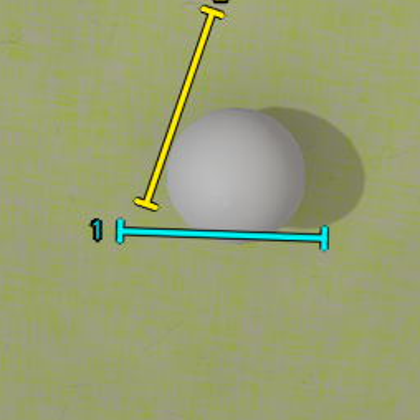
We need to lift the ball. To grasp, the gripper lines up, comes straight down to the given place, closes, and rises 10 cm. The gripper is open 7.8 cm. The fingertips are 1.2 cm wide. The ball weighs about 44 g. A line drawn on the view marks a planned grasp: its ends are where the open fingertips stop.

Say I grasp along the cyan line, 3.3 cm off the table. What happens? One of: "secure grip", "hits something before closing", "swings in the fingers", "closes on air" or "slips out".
slips out
